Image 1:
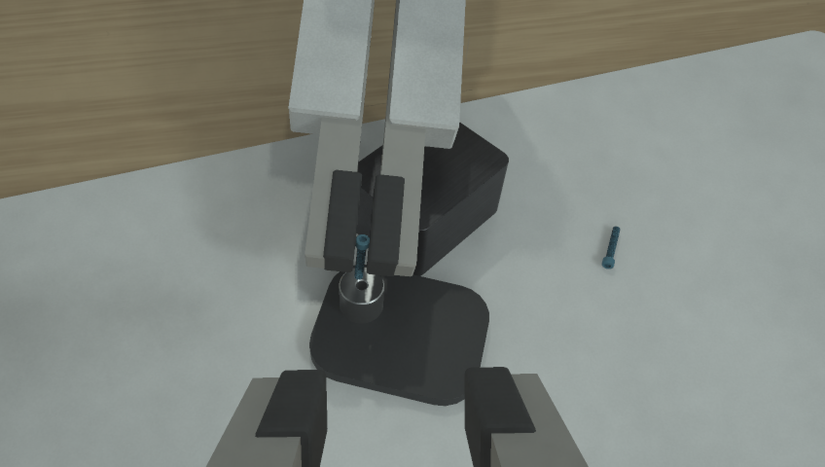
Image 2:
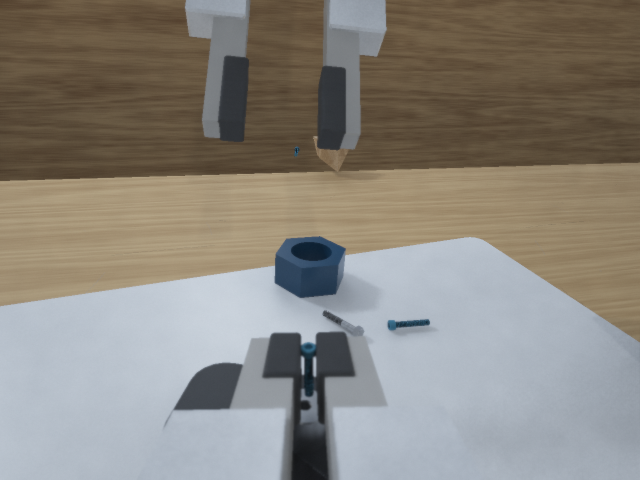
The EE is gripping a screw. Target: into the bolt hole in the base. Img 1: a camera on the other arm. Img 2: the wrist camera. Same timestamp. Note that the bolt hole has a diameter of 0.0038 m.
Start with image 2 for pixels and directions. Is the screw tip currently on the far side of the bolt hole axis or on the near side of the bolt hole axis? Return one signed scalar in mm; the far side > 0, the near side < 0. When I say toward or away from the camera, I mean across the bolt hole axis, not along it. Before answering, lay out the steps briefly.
Image 2: tip at (309, 393), bolt hole at (304, 405)
Image 1: tip at (358, 276), bolt hole at (361, 284)
Let g be the gap along the axis, d the offset away from image 2's camera, and s the offset to the right in image 2
s ≈ 1.1 mm
In image 2 it looks 3.4 mm out along the axis: 0.72 g + 0.7 d = 3.4
In image 1 it looks 2.8 mm out along the axis: 0.55 g - 0.83 d + 0.1 s = 2.8
Solving: g = 4.8 mm, d = -0.1 mm
Final answer: -0.1

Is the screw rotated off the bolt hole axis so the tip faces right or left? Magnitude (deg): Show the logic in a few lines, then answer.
Tip at (309, 393)
10 mm back along its center line: (308, 370)
If it were straight, that would be at (310, 368)
The difference has a component of 1.9 px left
At about 3.3 px/mm, that's 1.9 / 3.3 = 0.6 mm
Its rear end leans asin(0.6 / 10) = 3° that way, so its tip points right
Final answer: 3° right
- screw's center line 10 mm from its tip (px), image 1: (360, 257)
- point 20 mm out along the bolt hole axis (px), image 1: (362, 250)
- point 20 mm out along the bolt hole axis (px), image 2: (308, 354)
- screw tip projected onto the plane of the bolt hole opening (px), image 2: (308, 405)
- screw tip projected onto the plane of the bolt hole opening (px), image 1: (358, 284)

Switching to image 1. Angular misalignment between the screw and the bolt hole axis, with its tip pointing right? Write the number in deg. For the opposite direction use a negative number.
-4

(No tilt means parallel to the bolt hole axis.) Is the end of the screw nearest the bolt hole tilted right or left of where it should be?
left
